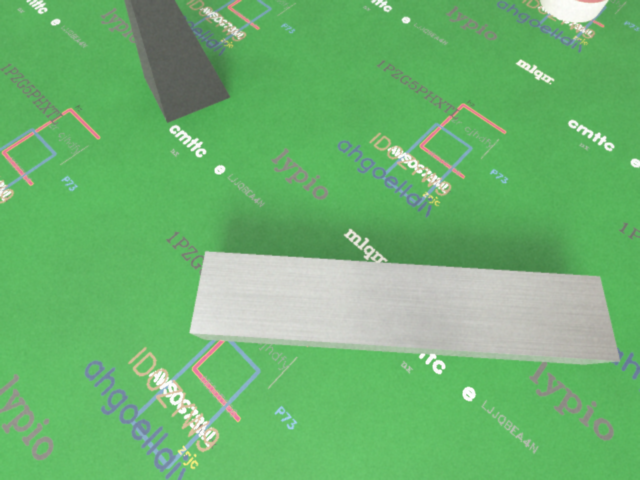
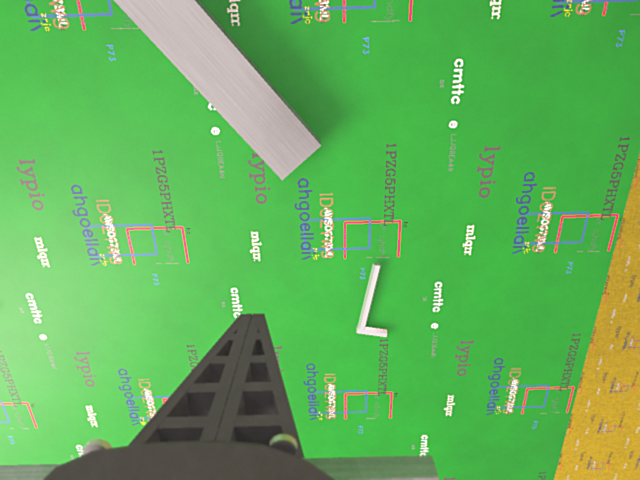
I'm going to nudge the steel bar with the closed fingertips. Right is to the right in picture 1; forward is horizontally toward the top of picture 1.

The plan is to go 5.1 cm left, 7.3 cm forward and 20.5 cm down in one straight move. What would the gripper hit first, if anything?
Nothing
